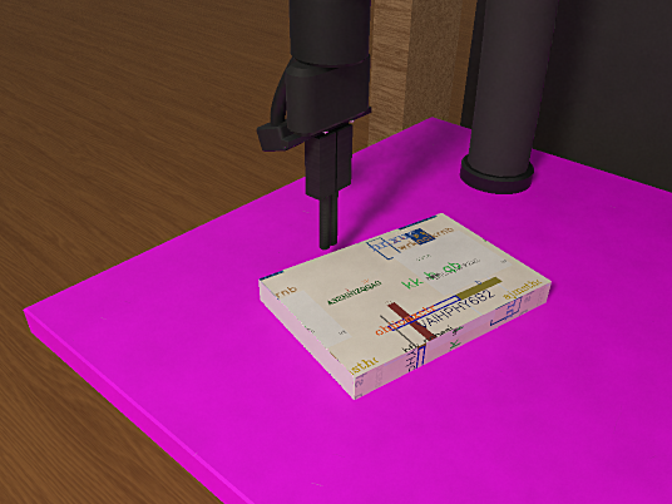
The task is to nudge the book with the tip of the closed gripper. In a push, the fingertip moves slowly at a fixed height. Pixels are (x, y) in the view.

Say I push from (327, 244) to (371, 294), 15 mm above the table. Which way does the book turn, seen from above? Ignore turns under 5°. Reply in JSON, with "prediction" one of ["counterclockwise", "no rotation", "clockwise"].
{"prediction": "counterclockwise"}
